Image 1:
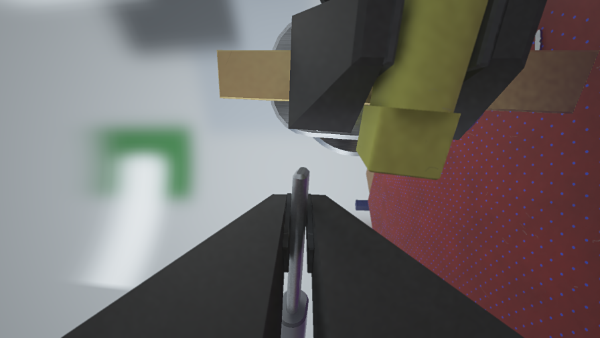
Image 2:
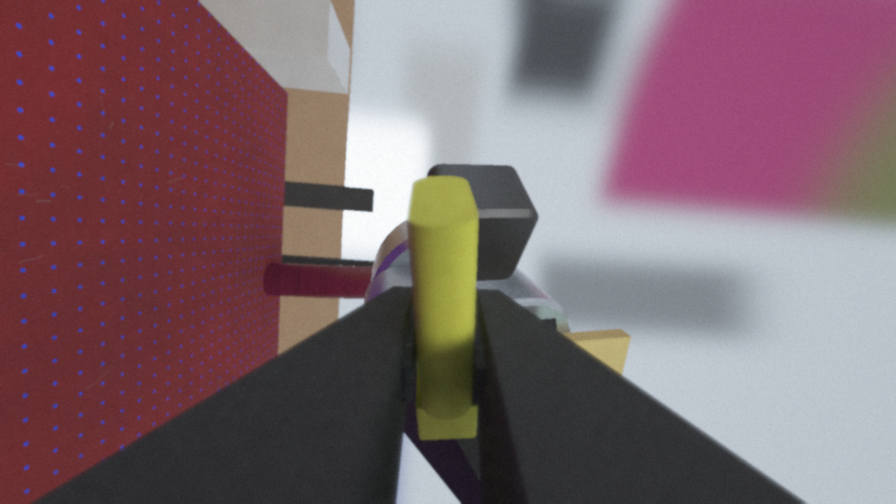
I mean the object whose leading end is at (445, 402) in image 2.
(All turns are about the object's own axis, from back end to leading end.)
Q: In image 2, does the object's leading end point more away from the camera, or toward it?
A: Away

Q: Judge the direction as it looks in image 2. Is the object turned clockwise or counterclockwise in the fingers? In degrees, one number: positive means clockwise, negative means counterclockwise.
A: -3.5

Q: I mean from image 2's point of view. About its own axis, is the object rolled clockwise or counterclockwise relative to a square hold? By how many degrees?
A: 3.5° counterclockwise

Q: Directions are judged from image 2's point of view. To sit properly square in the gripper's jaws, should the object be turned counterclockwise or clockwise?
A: Clockwise
